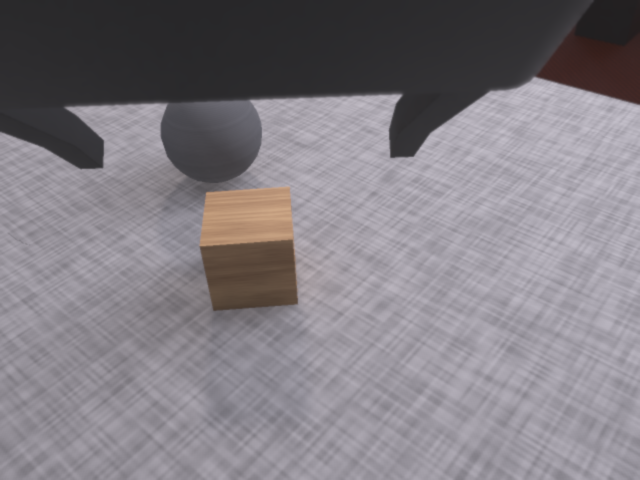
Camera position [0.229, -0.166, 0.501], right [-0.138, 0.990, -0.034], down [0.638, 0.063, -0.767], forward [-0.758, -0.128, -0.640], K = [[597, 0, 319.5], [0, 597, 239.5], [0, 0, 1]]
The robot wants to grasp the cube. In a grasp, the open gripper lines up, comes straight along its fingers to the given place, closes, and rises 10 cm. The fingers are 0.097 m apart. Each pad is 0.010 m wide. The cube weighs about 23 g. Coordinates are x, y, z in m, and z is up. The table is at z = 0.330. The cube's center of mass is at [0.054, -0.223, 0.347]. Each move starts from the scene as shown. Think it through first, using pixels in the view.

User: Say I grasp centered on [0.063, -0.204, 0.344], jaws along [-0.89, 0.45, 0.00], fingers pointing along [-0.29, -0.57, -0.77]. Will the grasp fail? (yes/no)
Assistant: Open fingertips: [210, 354] and [362, 207]
Their height above the table: 0.014 m
Way in: clear.
The fingers overlap it by 0.009 m from their tips.
They meet a corner or a slope.
That's too steep for friction to hold.
Answer: yes

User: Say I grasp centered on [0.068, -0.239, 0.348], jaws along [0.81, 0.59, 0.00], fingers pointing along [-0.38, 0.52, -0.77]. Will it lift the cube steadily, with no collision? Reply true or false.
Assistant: Open fingertips: [165, 201] and [253, 351]
Their height above the table: 0.018 m
Way in: clear.
The fingers overlap it by 0.008 m from their tips.
They only catch its edge, so the first finger pushes it aside.
Answer: false
